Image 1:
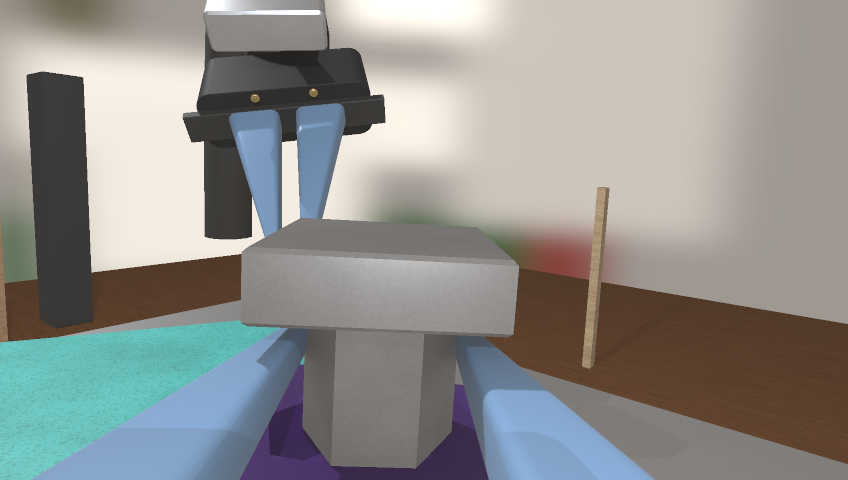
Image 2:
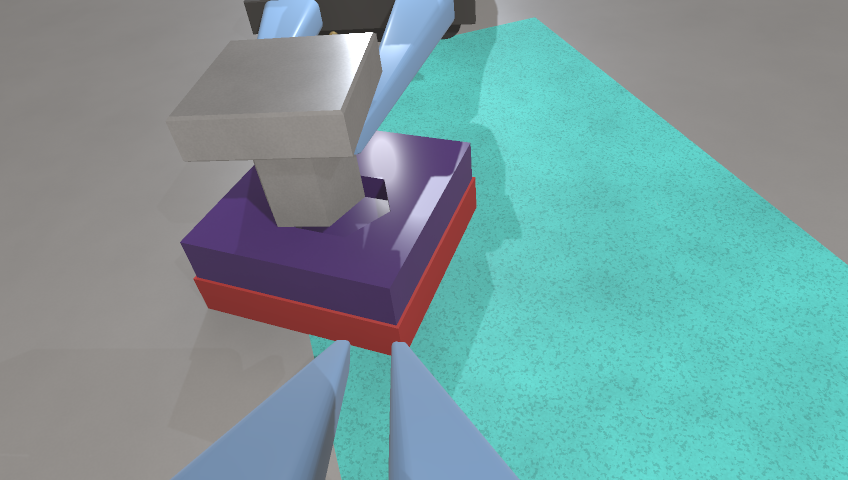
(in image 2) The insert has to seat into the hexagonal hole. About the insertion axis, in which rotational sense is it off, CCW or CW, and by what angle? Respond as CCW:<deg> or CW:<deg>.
CCW:14
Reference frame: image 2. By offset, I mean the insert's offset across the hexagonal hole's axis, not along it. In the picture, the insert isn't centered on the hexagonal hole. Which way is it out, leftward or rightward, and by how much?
Leftward, 9.5 mm
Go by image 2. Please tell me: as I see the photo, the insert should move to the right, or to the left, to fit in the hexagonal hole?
To the right
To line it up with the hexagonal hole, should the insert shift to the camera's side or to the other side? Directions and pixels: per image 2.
the camera's side
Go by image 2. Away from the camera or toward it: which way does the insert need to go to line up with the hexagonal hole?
toward
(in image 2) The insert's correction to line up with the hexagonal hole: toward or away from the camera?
Toward
